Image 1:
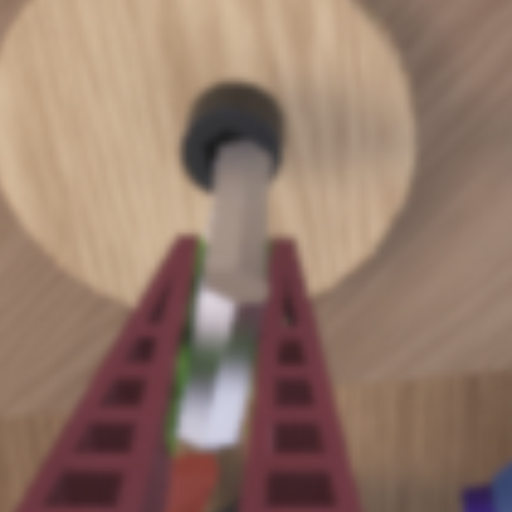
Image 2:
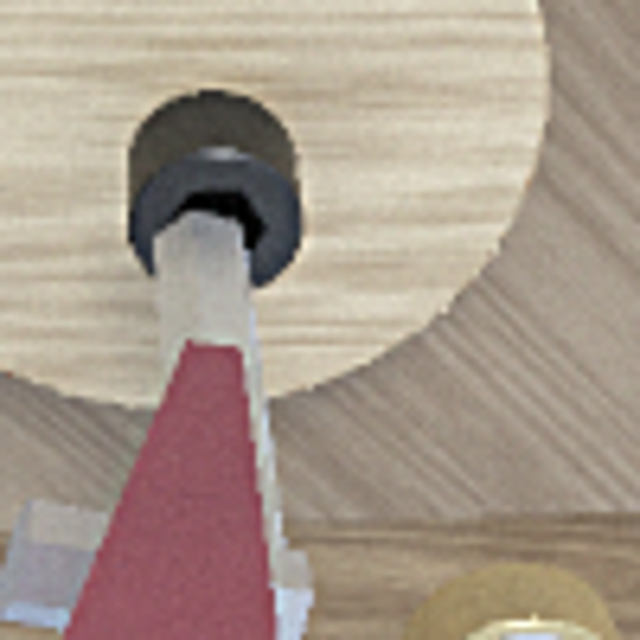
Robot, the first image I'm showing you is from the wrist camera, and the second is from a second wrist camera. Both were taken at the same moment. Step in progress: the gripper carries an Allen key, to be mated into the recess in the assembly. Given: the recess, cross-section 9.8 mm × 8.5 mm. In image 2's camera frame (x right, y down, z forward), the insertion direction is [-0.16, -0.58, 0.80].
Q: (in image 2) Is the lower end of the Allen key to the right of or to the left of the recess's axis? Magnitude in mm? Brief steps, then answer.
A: Tip at (200, 247), recess at (216, 229)
Gap along the axis ≈ 0.3 mm
Pushed straight in, it lands at (200, 245)
Its miss has a component of 17.1 px to the left
Scale that way ≈ 10.66 px/mm
Offset = 17.1 / 10.66 = 1.6 mm
Answer: 1.6 mm left

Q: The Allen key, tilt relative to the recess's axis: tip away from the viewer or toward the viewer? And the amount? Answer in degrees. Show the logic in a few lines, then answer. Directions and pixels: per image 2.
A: If it were straight, the Allen key would be seen about 32° from end-on
It's seen about 34° from end-on
Its rear end leans 34 - 32 = 2° away from the viewer, so its tip points toward the viewer
Answer: 2° toward

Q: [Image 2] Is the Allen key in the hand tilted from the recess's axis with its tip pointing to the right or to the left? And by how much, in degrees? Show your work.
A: Tip at (200, 247)
10 mm back along its center line: (206, 308)
If it were straight, that would be at (204, 305)
The difference has a component of 2.5 px to the right
At about 11.07 px/mm, that's 2.5 / 11.07 = 0.2 mm
Its rear end leans asin(0.2 / 10) = 1° that way, so its tip points to the left
Answer: 1° left

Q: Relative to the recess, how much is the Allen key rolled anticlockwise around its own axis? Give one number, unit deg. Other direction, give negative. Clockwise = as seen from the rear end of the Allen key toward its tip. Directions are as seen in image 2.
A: -18
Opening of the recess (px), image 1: (230, 156)
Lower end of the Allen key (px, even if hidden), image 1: (243, 164)
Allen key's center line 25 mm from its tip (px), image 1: (237, 233)
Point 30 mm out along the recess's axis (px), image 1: (214, 245)
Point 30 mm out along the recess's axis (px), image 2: (229, 414)
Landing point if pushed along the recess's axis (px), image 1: (243, 163)

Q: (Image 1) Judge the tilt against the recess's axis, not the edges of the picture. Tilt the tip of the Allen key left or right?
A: Right
